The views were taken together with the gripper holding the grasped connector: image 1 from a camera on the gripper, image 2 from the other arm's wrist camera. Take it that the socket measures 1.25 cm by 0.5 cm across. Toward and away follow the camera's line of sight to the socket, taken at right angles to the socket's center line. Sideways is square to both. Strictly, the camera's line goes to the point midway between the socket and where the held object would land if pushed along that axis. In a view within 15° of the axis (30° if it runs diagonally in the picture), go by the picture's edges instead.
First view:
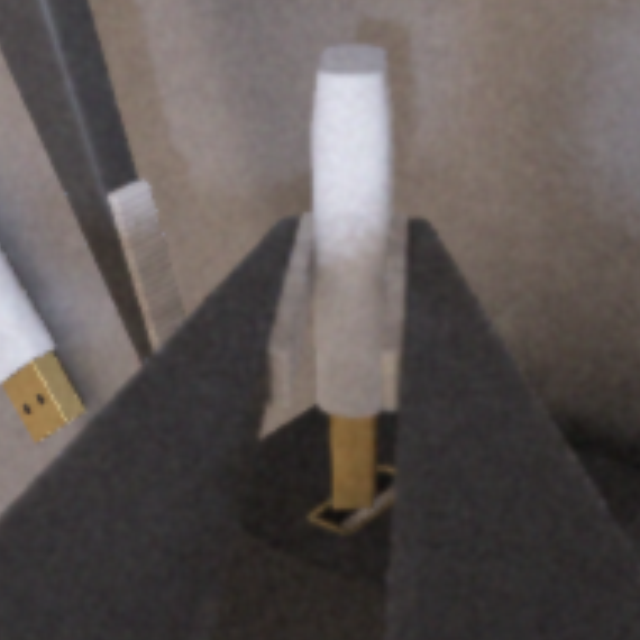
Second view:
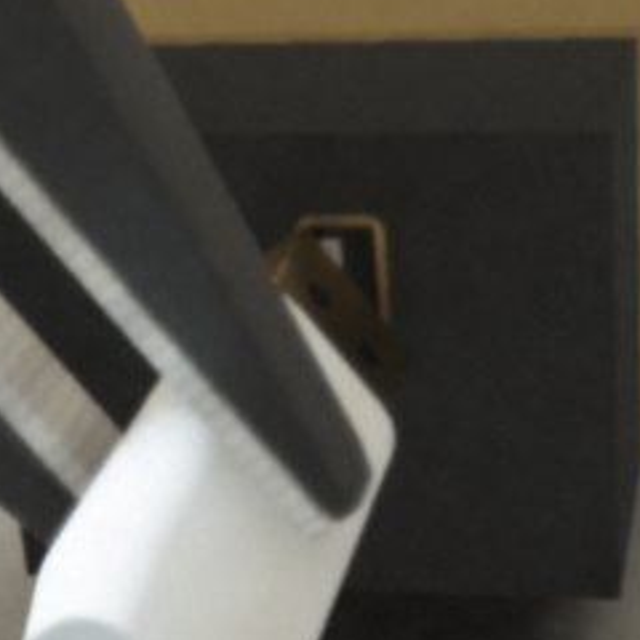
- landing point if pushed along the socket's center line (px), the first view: (357, 504)
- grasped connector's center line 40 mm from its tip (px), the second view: (177, 621)

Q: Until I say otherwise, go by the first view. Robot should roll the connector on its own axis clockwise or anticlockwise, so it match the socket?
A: clockwise

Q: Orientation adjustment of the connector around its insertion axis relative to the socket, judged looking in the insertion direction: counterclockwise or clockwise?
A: clockwise
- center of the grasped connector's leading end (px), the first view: (356, 481)
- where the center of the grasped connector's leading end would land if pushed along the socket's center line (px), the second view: (344, 290)
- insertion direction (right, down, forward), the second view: [0.20, -0.42, 0.89]

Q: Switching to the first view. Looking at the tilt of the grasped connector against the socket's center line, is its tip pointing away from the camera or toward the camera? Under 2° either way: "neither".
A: neither
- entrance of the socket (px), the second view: (345, 307)
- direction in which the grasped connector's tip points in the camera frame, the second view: [0.21, -0.44, 0.87]
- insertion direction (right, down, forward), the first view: [0.03, 0.93, 0.36]
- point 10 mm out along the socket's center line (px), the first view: (361, 421)
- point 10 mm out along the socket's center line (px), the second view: (315, 366)
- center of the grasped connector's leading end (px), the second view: (336, 306)

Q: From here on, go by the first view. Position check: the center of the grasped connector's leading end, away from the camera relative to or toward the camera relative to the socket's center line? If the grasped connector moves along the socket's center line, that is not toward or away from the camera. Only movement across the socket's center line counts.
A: toward

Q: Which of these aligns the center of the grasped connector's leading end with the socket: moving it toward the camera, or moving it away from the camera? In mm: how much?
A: away, 1.0 mm
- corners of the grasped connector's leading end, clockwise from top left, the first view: (339, 454), (378, 455), (373, 510), (332, 510)
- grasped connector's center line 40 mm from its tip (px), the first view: (353, 141)
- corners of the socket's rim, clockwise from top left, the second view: (303, 224), (374, 225), (385, 388), (317, 387)
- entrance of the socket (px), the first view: (365, 499)
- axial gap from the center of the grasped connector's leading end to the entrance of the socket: 3.0 mm

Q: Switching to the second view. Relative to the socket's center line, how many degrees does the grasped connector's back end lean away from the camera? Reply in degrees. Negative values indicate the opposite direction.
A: 2

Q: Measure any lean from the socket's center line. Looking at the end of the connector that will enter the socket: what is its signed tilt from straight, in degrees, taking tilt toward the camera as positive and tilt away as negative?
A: 2°

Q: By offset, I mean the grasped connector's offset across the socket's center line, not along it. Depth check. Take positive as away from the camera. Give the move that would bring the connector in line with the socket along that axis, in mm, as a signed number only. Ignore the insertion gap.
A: +1.2

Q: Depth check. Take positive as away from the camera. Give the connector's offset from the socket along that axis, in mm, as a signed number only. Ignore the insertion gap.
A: -1.2
